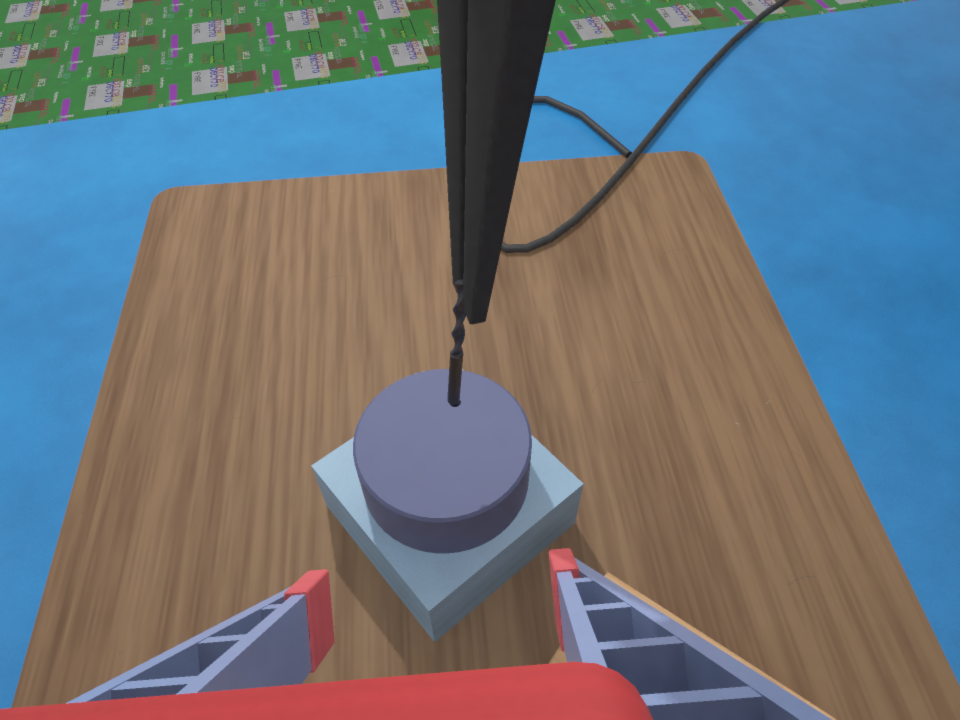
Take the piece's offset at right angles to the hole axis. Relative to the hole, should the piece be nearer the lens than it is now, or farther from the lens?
Farther

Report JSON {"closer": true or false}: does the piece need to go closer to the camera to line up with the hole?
{"closer": false}

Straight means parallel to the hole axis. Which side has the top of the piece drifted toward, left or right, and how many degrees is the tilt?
Right, 5°

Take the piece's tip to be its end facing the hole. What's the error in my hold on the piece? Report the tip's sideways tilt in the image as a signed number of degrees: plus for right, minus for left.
-5°

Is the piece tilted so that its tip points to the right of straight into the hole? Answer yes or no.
no
